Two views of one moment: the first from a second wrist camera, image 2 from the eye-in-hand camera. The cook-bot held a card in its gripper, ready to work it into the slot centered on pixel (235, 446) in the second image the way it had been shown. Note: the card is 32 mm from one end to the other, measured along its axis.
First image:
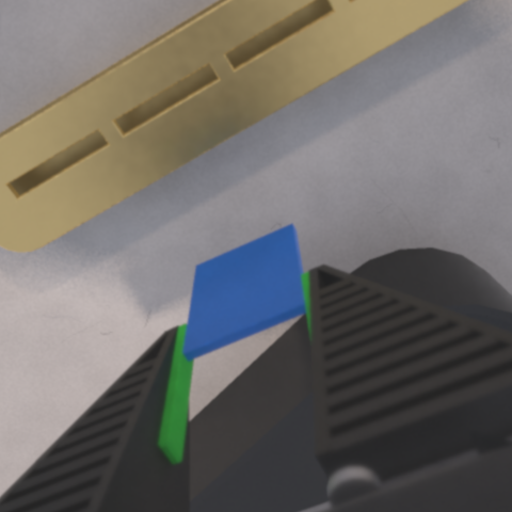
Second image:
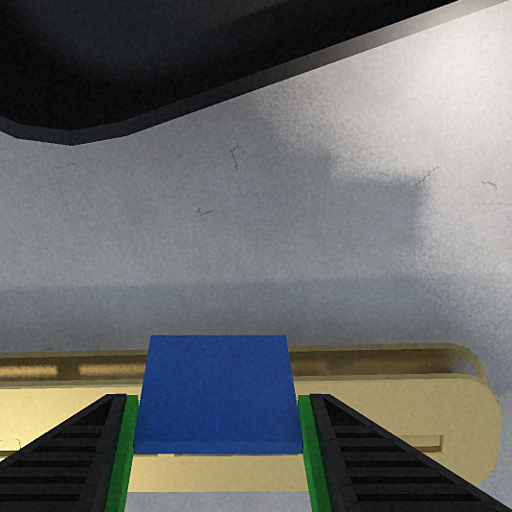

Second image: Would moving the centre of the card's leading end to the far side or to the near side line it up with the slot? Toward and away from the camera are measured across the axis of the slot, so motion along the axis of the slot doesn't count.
far side
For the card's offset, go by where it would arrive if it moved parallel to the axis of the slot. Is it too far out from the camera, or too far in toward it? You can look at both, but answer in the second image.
Too far in toward the camera, 34 mm.
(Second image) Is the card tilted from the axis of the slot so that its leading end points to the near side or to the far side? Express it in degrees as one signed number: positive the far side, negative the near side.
0
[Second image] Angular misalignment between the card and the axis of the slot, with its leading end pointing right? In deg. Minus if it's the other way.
-4
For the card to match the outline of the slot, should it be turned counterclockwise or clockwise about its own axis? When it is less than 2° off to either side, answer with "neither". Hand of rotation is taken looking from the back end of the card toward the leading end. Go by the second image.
counterclockwise
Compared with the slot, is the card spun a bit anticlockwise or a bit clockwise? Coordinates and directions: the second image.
clockwise
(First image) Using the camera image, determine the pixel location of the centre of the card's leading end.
(245, 247)
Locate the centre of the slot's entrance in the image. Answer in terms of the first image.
(165, 100)
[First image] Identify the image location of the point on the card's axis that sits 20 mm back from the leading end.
(245, 296)
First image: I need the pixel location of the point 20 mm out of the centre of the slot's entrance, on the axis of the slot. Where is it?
(160, 122)
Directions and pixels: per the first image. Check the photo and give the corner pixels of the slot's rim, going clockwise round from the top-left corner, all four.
(113, 121), (209, 63), (219, 79), (123, 136)
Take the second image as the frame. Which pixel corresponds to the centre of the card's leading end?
(218, 339)
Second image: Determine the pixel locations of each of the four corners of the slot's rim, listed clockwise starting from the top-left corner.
(173, 439), (296, 437), (296, 454), (175, 455)
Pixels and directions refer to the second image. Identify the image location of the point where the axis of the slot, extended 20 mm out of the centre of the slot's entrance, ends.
(229, 510)
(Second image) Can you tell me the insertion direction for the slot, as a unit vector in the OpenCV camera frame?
[0.08, -0.36, 0.93]
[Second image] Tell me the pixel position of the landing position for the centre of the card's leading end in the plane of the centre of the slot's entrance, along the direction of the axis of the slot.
(224, 299)
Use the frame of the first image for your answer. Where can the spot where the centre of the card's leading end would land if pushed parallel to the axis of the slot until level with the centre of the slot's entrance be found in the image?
(241, 218)
